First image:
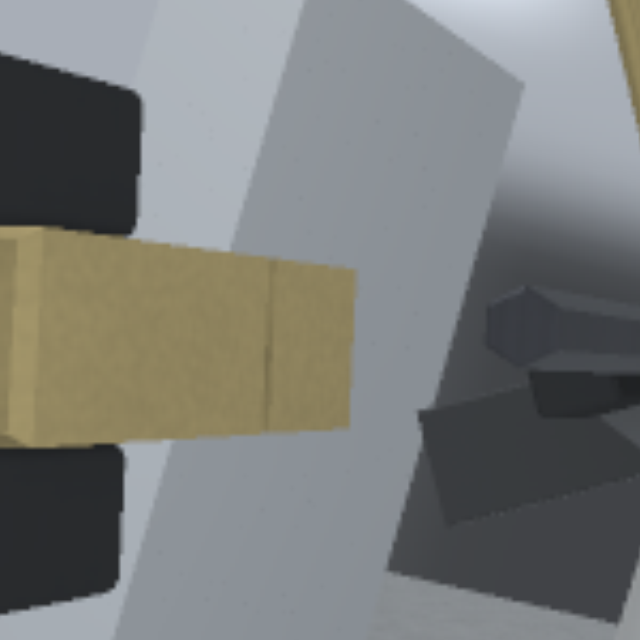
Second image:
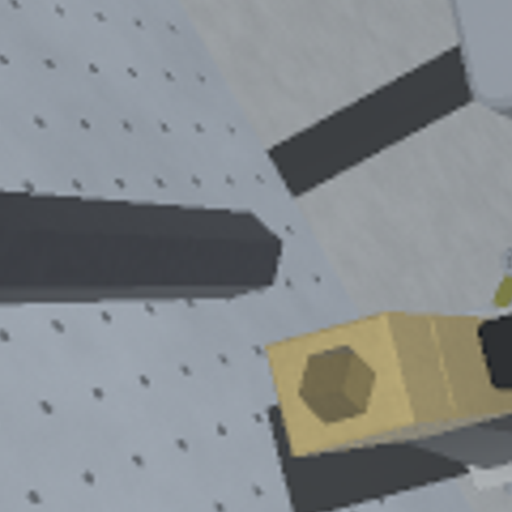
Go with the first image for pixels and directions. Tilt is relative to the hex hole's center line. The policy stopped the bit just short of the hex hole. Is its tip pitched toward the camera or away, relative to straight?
Its tip is pitched toward the camera.
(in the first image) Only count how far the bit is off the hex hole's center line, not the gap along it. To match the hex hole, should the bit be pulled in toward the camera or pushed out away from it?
Pushed out
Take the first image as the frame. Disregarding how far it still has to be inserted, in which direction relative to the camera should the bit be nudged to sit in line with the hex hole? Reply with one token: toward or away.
away
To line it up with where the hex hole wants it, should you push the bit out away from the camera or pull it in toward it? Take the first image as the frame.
Push out
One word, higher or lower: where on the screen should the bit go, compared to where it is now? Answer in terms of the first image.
lower
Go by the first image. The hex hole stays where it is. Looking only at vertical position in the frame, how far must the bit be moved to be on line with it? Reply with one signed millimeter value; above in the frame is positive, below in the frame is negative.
-2 mm
